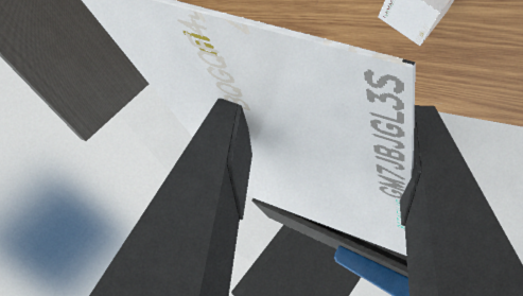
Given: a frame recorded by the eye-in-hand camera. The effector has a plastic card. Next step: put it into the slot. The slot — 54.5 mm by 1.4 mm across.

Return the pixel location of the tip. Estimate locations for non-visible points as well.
(319, 221)
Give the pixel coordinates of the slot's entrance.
(342, 234)
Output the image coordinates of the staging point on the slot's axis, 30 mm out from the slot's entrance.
(343, 220)
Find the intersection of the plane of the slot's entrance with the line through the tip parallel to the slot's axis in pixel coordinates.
(319, 223)
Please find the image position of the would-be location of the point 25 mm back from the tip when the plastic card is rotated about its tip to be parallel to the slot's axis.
(315, 207)
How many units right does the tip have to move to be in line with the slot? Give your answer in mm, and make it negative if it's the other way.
6.6
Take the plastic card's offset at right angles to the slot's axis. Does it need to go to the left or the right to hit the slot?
right
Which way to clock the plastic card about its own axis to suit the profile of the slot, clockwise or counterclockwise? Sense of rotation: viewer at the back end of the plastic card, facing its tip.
clockwise
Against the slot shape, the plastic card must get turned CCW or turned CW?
CW
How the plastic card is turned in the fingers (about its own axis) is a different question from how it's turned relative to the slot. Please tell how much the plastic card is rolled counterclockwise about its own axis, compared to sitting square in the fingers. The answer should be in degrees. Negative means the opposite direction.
-22
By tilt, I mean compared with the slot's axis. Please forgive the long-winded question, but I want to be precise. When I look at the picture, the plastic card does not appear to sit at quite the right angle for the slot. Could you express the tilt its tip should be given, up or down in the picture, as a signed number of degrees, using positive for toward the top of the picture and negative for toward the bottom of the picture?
+11°
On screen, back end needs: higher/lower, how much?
Lower, 11°
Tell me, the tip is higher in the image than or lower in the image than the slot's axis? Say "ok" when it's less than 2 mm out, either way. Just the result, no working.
higher
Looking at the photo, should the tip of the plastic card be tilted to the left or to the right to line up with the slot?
To the left.
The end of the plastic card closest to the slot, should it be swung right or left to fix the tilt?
It should be swung left.
